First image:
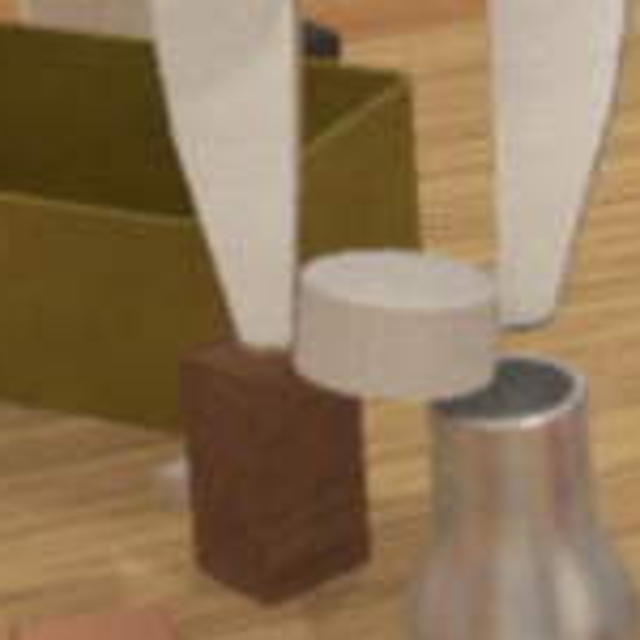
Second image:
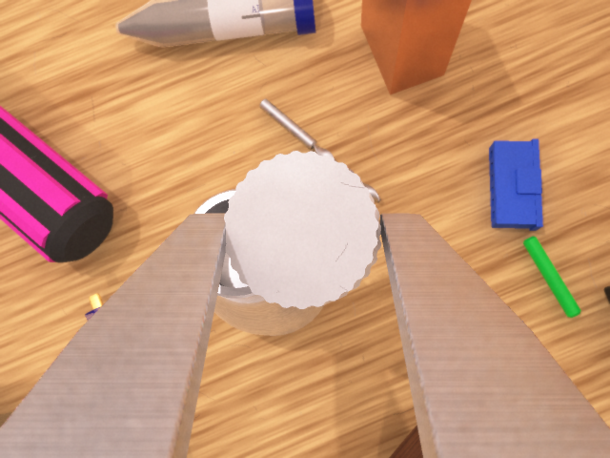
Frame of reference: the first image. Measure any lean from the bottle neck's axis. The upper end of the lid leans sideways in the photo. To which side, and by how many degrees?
Right, 7°
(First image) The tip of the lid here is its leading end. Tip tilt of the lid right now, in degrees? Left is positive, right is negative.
+7°
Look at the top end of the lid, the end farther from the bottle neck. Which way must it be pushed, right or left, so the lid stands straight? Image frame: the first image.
Left
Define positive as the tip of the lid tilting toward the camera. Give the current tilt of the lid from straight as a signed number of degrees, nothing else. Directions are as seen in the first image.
7
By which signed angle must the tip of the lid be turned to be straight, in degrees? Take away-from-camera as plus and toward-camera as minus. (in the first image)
+7°
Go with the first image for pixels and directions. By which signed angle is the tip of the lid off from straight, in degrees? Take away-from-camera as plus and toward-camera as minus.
-7°
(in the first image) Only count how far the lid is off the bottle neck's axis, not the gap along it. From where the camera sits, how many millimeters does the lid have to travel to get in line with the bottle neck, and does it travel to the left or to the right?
17 mm, to the right
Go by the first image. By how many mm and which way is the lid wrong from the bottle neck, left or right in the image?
17 mm left
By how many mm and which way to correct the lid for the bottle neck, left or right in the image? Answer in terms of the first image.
17 mm right
